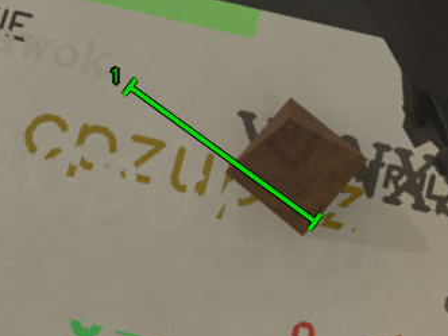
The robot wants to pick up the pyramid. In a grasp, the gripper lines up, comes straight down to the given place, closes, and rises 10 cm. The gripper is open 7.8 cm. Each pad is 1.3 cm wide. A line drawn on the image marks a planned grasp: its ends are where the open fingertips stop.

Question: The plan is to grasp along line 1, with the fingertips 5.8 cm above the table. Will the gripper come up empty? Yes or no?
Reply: Yes
